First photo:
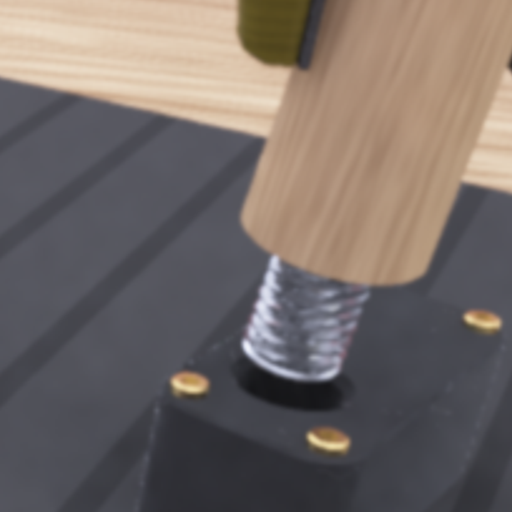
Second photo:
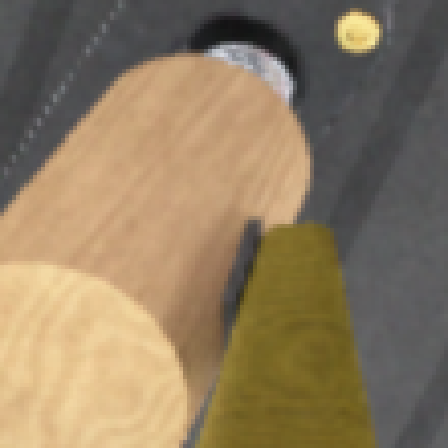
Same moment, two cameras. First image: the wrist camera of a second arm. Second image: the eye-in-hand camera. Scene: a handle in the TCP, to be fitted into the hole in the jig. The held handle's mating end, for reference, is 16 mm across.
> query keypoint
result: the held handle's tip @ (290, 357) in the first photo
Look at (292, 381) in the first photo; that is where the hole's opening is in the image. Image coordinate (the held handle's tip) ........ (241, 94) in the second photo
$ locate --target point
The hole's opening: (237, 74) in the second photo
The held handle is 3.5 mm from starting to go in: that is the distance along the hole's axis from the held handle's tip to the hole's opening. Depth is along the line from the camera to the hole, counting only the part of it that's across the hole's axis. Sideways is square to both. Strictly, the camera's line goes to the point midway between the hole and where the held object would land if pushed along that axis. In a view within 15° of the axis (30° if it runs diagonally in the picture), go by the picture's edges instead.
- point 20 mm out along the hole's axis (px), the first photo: (322, 267)
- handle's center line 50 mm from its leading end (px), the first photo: (399, 60)
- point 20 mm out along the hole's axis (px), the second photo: (210, 142)
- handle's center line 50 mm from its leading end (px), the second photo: (123, 273)
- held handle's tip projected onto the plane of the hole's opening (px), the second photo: (245, 83)
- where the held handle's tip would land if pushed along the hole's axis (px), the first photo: (285, 376)
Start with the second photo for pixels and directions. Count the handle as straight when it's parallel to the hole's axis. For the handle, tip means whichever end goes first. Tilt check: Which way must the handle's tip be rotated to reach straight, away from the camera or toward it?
The tip must be rotated 2° toward the camera.
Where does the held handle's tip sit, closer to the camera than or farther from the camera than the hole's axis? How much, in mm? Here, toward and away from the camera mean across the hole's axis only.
farther, 1 mm
